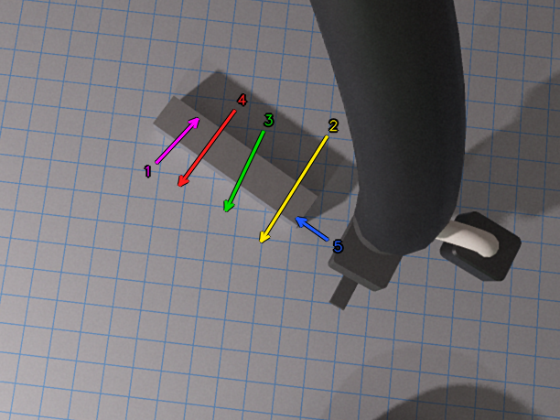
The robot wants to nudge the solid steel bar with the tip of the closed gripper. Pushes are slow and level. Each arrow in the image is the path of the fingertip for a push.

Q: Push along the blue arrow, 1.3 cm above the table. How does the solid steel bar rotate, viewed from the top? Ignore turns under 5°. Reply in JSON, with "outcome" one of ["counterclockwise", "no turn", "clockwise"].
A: {"outcome": "no turn"}
